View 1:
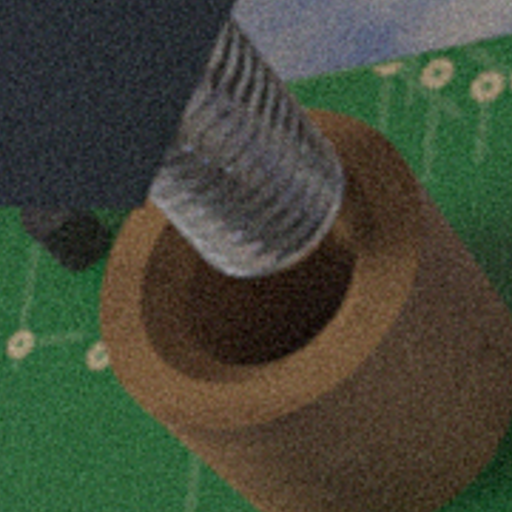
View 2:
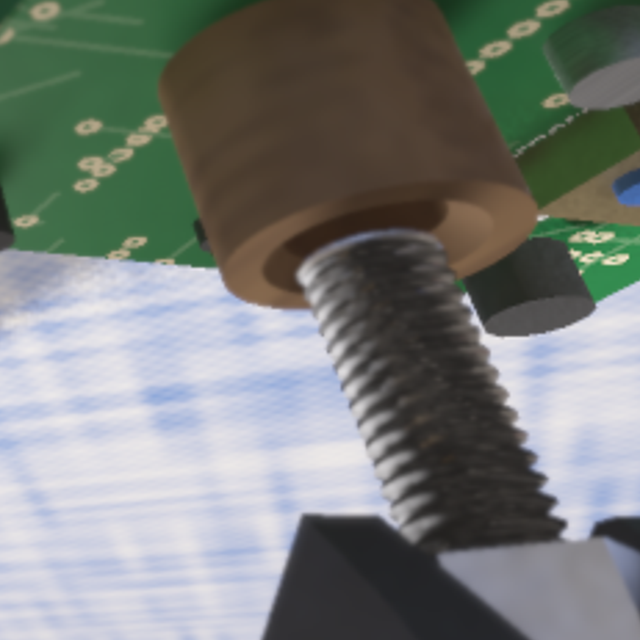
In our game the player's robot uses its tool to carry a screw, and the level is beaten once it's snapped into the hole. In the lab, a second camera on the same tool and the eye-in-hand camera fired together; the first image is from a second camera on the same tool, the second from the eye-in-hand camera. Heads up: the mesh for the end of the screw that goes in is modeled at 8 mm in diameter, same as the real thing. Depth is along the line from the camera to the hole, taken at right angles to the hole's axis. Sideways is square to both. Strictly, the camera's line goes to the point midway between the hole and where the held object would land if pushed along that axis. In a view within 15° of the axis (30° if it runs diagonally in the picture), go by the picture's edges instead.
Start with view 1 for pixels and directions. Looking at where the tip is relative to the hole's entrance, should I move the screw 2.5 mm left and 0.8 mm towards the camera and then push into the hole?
Yes. It's already straight, so go ahead.
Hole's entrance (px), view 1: (253, 266)
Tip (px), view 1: (272, 207)
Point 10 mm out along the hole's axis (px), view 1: (161, 162)
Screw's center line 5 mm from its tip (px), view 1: (227, 154)
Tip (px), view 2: (366, 257)
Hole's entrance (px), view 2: (374, 250)
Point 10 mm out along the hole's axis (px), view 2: (435, 395)
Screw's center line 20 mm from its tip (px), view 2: (499, 576)
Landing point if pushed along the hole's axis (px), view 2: (358, 237)
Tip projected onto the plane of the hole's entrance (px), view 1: (284, 222)
